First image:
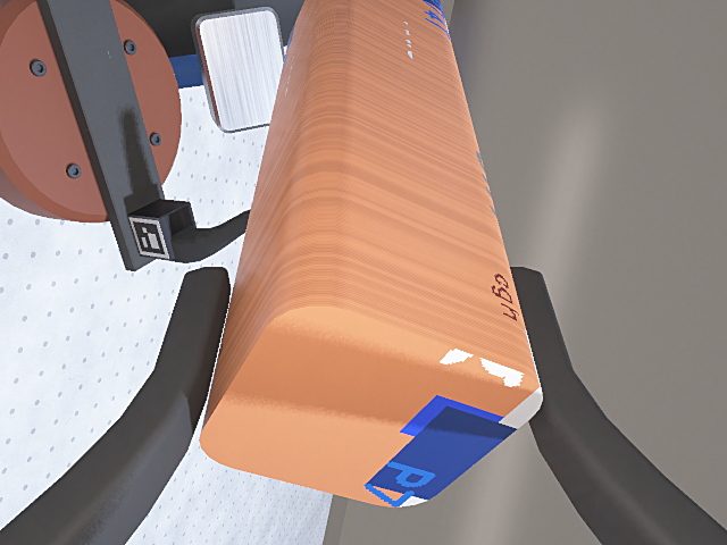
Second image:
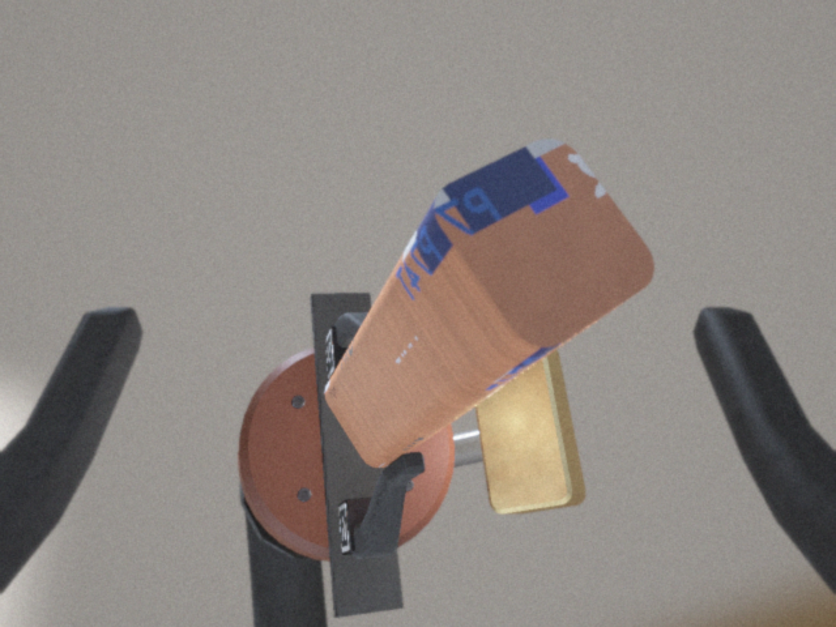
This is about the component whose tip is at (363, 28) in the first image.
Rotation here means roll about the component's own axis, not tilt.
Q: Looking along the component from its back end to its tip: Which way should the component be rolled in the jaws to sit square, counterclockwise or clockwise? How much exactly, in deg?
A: Counterclockwise, 28°
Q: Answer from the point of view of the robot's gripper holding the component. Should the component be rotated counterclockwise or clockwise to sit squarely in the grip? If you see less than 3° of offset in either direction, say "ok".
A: Counterclockwise
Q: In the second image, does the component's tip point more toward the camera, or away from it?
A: Toward
